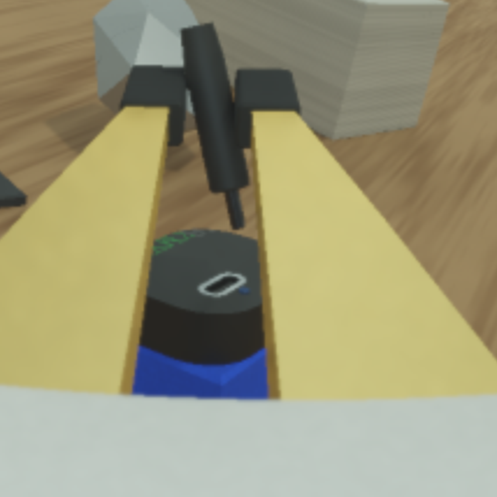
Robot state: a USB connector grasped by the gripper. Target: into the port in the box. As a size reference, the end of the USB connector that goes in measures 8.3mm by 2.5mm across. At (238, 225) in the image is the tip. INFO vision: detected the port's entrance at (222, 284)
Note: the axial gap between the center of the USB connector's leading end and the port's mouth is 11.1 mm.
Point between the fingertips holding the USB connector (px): (211, 87)
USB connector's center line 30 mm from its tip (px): (203, 56)
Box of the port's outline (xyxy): [204, 275, 239, 293]
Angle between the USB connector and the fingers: 105°
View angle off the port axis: 65°
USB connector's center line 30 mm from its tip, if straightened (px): (255, 56)
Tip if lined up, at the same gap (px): (228, 226)
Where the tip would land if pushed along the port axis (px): (232, 282)
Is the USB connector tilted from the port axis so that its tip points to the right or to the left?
Right
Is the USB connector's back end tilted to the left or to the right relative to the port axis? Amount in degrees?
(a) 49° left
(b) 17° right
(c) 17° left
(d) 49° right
c
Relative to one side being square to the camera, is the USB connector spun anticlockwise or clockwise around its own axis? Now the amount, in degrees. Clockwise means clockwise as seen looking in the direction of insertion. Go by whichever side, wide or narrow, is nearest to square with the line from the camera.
Clockwise, 1°
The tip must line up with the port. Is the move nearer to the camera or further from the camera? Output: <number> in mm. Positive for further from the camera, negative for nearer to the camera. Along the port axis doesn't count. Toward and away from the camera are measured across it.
-1.3
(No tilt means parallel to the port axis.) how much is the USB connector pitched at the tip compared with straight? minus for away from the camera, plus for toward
+9°
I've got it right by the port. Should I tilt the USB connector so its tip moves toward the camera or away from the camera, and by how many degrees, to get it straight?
Tip away from the camera, 9°
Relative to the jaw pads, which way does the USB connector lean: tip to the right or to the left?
Right
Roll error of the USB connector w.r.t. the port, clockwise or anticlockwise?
Anticlockwise
